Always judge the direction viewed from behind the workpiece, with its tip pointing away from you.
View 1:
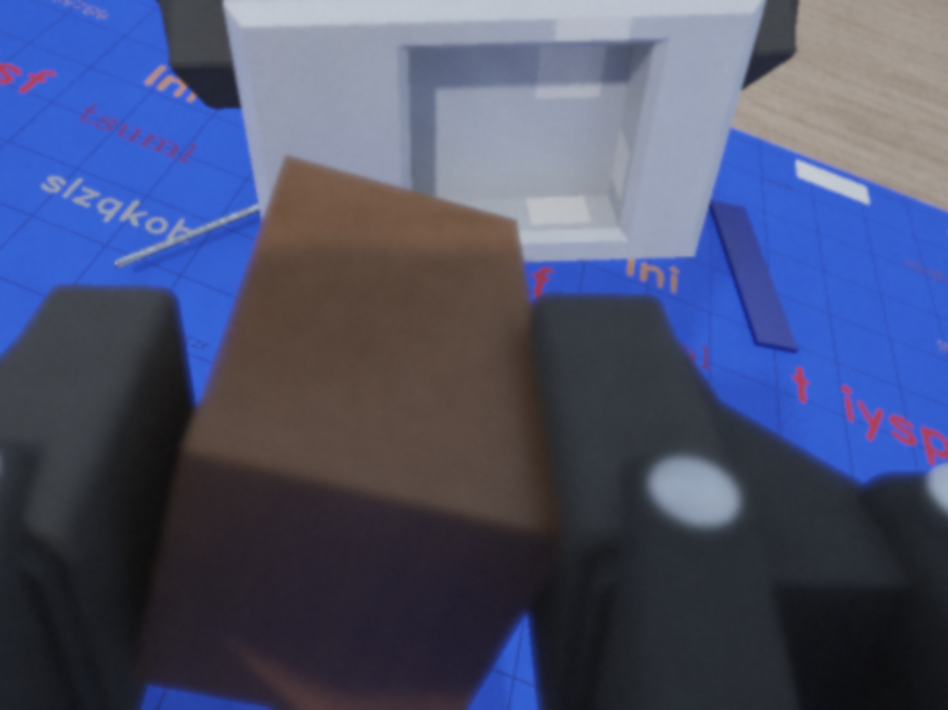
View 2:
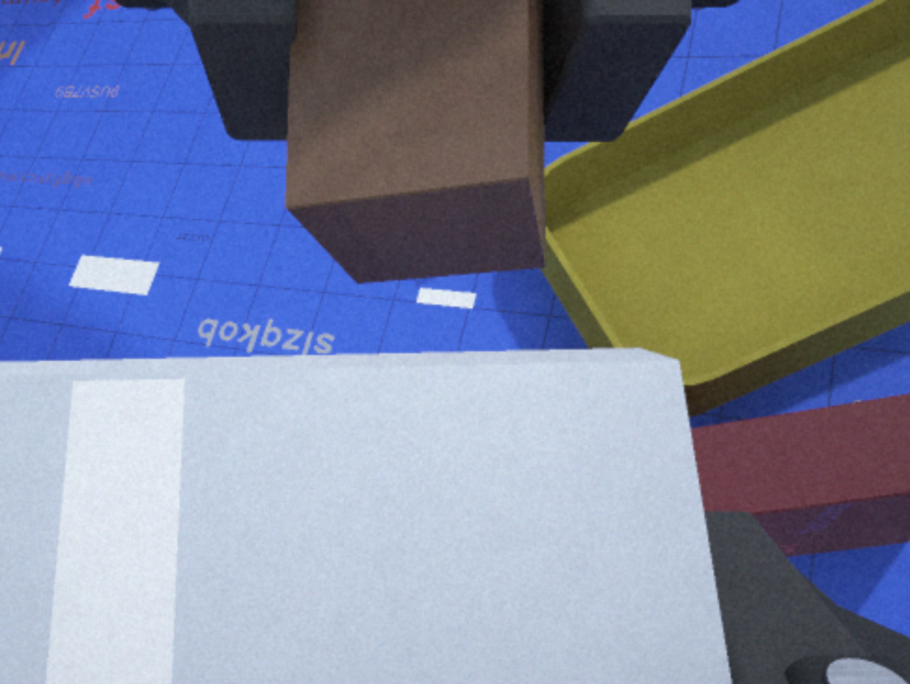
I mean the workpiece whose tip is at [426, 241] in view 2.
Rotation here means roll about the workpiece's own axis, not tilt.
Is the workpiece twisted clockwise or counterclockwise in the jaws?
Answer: Clockwise

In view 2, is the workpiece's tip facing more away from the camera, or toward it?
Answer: Toward

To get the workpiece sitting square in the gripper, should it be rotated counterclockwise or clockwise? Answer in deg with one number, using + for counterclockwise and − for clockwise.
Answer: 17
